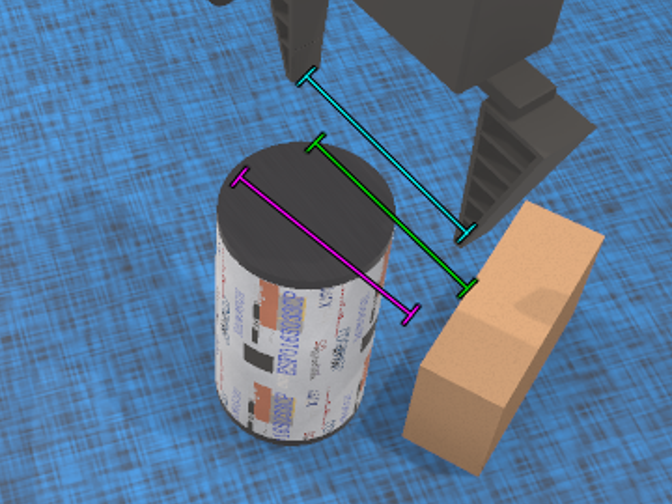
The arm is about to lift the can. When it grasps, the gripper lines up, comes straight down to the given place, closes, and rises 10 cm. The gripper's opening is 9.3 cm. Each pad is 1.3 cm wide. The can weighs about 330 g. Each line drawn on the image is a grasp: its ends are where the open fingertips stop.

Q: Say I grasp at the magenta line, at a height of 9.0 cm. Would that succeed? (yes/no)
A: yes
